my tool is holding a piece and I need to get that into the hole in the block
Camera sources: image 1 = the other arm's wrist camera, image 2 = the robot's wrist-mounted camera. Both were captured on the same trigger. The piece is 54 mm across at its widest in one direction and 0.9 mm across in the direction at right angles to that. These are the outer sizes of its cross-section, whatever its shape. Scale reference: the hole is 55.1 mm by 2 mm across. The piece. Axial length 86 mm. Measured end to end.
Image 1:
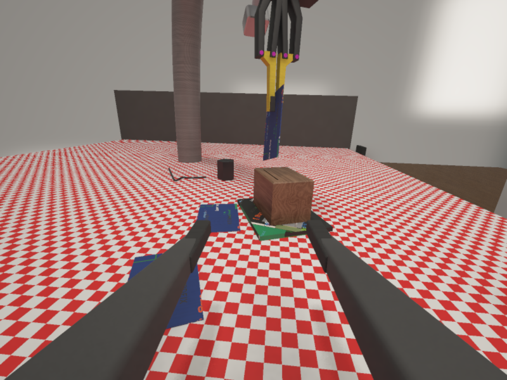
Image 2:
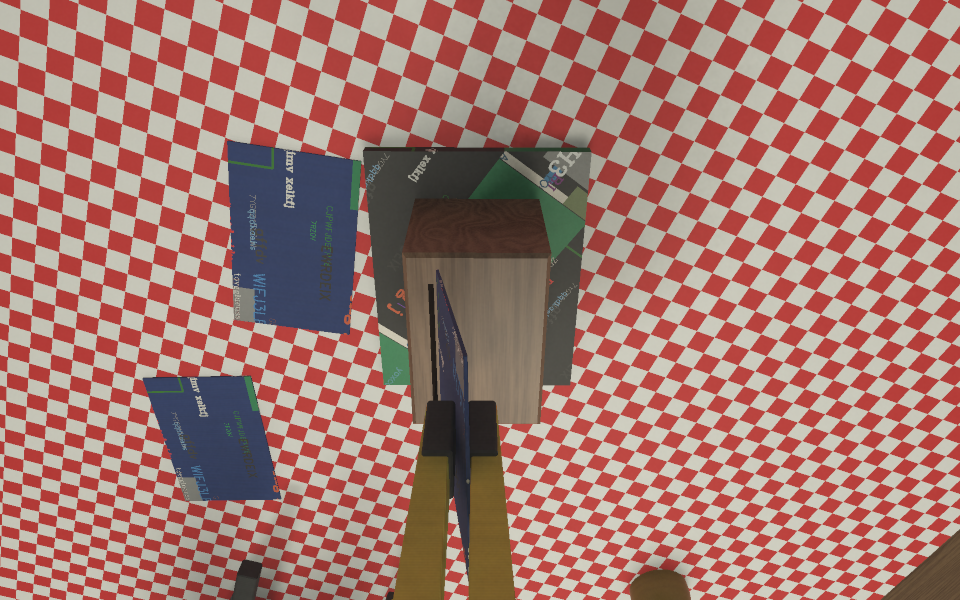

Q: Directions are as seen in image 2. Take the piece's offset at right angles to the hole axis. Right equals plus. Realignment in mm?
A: -2 mm
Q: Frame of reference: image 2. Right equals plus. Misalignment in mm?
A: 2 mm
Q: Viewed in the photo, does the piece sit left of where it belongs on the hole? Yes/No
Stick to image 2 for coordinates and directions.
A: No
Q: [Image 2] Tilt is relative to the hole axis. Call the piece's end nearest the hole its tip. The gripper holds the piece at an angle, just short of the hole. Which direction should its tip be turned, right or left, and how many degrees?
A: Right, 6 degrees
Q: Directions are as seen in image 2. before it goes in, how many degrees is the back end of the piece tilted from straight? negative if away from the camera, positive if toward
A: +16°
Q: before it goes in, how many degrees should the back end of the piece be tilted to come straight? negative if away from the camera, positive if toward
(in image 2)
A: -16°
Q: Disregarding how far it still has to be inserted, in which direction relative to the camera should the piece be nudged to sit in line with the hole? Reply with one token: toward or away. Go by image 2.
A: away
